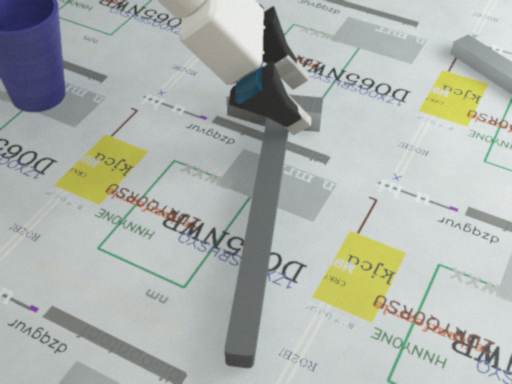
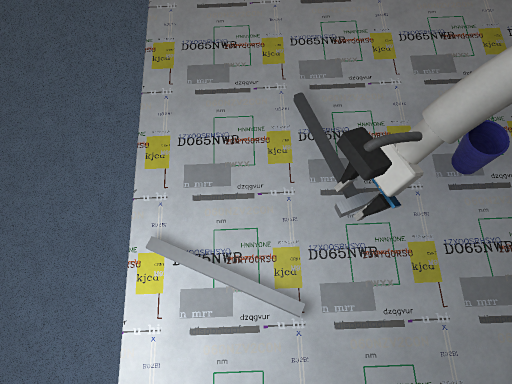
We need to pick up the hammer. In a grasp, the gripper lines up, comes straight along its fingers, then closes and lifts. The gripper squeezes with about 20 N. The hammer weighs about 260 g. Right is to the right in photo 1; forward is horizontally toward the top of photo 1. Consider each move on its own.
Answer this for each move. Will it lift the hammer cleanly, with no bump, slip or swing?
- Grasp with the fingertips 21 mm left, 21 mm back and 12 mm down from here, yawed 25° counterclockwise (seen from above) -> No
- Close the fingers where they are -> Yes
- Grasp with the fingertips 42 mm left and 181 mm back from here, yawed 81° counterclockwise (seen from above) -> No
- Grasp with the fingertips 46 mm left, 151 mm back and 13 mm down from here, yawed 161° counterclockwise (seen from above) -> No
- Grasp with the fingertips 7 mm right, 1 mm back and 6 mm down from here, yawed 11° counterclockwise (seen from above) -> Yes
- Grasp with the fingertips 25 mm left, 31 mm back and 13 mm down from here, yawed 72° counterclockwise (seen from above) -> Yes
